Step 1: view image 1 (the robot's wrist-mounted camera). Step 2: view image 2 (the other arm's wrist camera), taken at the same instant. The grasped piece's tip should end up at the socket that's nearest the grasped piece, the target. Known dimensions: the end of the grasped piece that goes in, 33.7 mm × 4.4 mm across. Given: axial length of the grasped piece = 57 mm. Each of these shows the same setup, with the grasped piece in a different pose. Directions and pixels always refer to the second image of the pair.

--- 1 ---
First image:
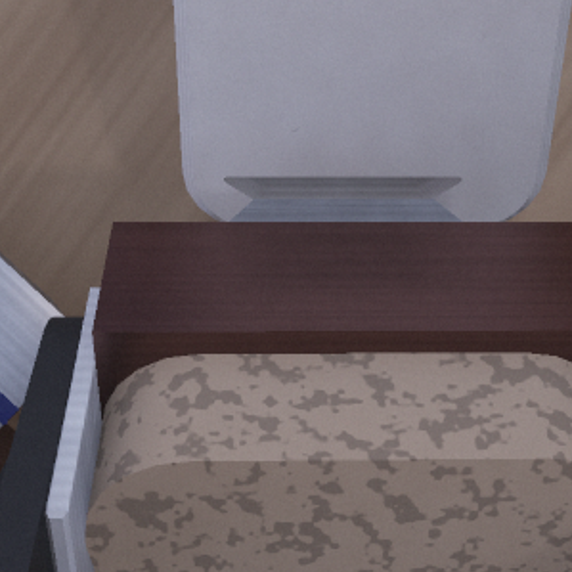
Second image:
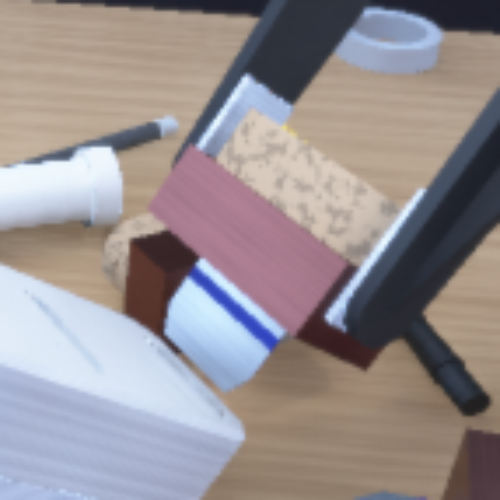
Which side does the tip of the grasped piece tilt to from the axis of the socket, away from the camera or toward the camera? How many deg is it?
0°

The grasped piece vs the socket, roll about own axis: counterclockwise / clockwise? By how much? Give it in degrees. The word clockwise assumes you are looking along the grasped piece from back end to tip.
0°

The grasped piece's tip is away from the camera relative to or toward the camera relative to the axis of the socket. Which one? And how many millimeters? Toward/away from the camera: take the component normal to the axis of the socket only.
0 mm

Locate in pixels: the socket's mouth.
(187,377)

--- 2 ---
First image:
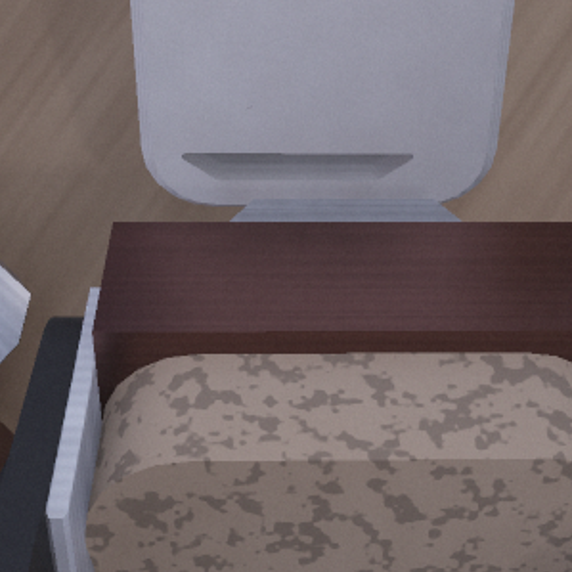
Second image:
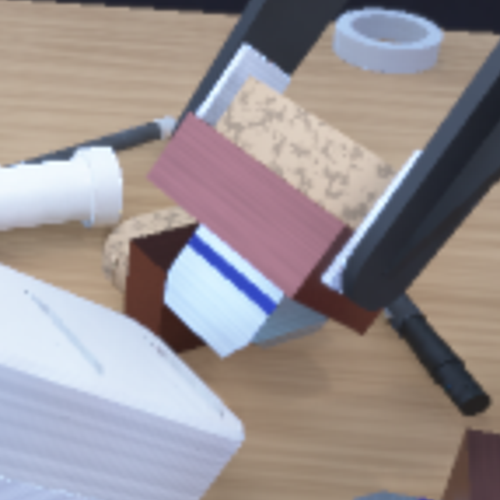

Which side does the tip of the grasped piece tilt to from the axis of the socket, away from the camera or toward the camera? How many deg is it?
0°

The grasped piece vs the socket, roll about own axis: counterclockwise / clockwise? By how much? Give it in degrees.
0°

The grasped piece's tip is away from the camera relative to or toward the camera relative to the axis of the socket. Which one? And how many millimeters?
away, 4 mm

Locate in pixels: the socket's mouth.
(187,377)
